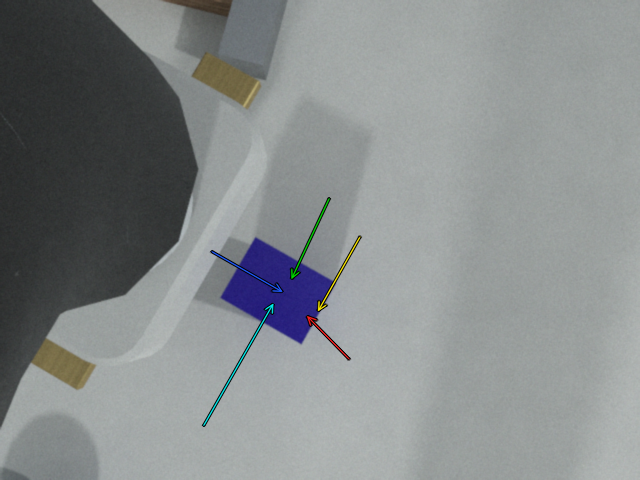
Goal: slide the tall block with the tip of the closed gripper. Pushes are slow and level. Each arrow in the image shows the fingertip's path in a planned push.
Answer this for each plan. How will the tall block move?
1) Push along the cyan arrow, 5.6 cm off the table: It starts to tip over.
